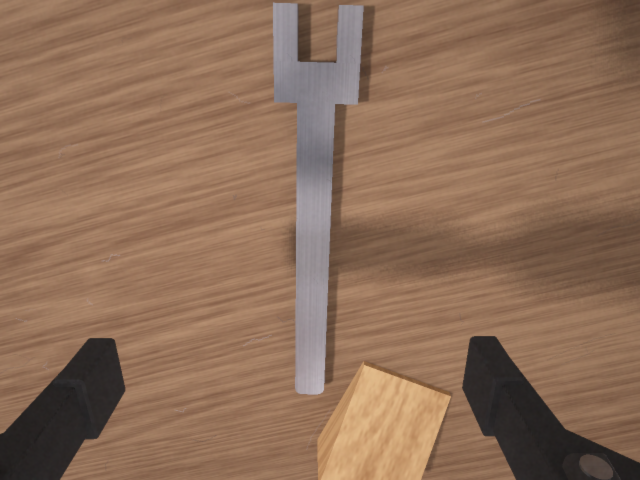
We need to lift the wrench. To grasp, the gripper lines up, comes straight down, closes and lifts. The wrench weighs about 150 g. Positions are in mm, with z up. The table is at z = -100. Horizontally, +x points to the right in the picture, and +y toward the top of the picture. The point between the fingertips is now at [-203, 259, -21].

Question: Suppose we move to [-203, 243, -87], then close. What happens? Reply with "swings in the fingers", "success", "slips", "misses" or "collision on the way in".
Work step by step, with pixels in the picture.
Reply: Open fingertips: [195, 291] and [405, 290]
Their height above the table: 13 mm
Way in: clear.
Between the pads: nothing. They close 5 mm short of it.
Answer: misses

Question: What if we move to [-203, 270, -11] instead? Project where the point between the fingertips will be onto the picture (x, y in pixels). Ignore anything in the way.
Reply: [290, 351]

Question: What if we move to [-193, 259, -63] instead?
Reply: [328, 283]

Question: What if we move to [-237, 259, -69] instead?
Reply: [203, 275]
